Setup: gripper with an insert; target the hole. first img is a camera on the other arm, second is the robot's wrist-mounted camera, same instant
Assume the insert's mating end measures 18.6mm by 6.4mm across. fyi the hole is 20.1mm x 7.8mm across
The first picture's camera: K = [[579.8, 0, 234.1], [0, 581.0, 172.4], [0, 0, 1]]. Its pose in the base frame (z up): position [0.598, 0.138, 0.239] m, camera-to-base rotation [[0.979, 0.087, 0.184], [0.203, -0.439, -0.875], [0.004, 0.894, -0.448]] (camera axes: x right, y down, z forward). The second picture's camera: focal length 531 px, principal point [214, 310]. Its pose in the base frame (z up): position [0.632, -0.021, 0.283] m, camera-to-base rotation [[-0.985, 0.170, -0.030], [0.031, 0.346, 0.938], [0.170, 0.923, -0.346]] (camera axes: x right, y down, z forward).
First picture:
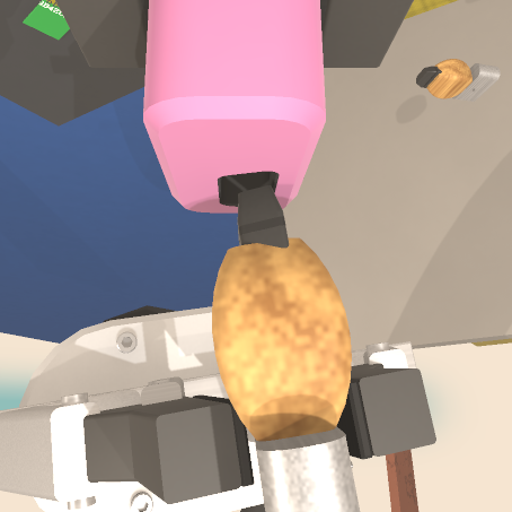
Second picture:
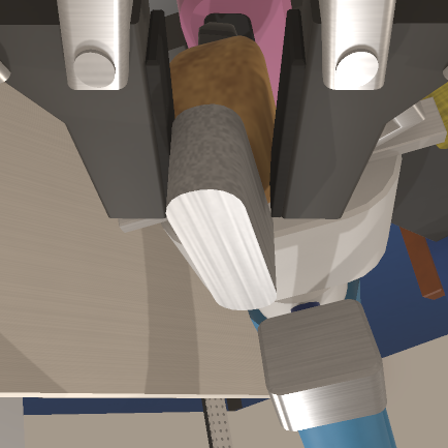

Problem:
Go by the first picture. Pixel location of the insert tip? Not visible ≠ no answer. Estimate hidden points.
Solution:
[254, 199]
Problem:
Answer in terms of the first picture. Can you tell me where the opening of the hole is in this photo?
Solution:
[246, 192]
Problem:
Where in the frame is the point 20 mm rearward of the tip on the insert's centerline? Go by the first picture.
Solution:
[276, 332]
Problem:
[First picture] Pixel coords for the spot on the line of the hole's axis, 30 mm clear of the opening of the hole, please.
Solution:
[248, 406]
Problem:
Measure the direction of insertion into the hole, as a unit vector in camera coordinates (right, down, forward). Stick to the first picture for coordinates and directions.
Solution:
[0.00, -0.95, 0.30]
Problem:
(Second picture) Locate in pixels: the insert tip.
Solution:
[228, 51]
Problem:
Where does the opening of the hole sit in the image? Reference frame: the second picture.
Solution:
[236, 58]
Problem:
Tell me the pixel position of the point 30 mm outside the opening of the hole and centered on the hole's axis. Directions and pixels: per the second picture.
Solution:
[263, 169]
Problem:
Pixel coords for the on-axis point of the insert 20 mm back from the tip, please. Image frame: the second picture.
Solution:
[228, 127]
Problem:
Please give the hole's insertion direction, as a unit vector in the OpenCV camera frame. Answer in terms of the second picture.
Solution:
[-0.14, -0.86, 0.49]
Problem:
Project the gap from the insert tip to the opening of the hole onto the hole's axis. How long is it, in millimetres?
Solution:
0.5 mm
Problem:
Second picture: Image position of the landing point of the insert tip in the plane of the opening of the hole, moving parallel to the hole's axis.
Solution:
[228, 50]
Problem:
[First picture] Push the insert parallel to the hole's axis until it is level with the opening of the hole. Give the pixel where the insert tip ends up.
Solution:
[254, 196]
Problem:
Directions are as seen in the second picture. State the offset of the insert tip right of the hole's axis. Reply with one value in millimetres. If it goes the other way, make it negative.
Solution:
-1.2
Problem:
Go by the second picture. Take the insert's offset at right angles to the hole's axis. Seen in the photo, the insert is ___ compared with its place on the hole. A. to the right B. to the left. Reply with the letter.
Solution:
B
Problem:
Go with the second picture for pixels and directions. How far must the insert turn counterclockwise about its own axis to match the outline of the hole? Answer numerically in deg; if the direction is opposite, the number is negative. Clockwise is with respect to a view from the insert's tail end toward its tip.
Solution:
-1
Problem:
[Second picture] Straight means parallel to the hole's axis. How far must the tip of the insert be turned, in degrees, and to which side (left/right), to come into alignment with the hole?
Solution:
9 degrees, left
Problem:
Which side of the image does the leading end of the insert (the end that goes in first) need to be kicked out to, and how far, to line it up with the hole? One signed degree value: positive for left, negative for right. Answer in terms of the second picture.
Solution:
9°
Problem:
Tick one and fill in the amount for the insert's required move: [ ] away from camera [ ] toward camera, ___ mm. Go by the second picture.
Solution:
Away from camera, 2.2 mm
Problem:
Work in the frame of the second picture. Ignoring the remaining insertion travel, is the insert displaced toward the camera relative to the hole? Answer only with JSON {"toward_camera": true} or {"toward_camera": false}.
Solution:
{"toward_camera": true}
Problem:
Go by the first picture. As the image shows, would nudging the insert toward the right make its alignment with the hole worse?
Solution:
Yes
